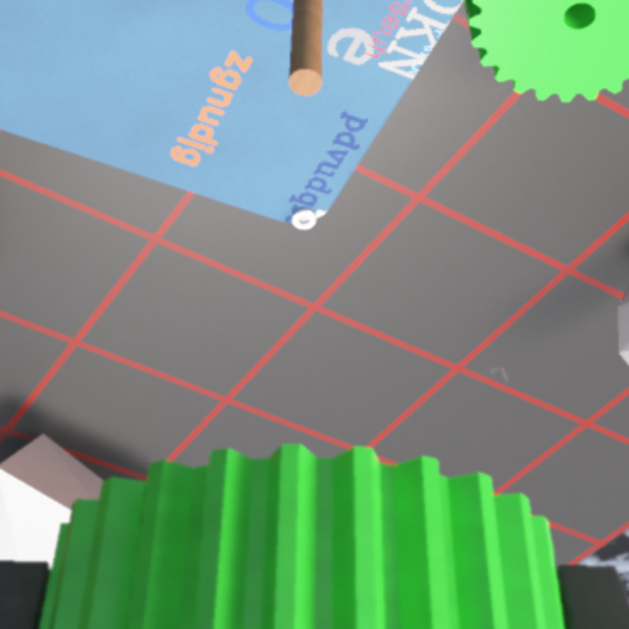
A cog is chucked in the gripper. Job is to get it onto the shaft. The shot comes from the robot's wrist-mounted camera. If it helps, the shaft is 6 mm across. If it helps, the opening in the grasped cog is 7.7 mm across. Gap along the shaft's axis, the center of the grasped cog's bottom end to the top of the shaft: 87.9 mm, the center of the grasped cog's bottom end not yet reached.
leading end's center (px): (305, 552)
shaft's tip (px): (305, 82)
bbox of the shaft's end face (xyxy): [288, 69, 322, 95]
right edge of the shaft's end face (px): (322, 82)
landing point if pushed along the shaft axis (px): (314, 61)
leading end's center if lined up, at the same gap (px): (290, 575)
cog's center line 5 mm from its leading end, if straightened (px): (304, 600)
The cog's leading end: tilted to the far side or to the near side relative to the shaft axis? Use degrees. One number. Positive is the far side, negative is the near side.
-9
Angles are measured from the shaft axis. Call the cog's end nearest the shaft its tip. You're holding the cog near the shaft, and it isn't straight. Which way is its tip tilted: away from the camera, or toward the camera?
toward
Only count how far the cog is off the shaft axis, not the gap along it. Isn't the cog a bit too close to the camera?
Yes
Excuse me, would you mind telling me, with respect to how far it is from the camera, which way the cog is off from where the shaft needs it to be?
Too near the camera
